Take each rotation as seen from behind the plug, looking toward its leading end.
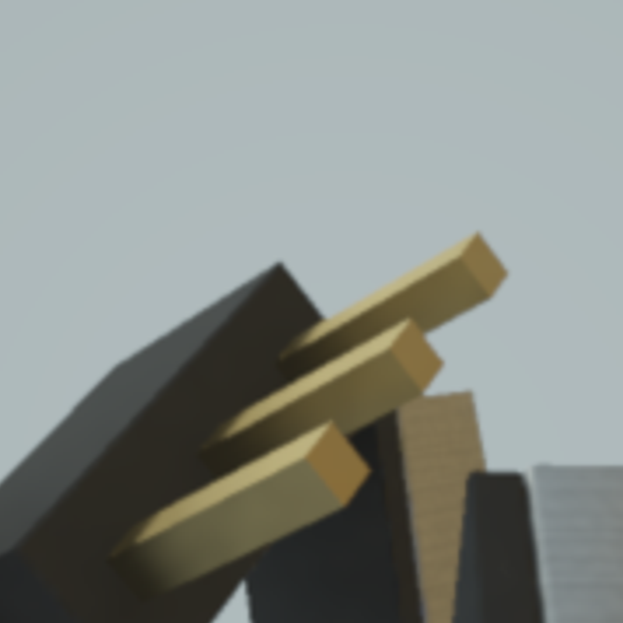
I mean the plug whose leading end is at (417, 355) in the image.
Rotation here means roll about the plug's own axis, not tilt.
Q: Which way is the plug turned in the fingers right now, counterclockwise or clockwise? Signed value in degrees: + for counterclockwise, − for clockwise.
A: -31.4
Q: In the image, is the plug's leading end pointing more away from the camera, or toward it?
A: Toward
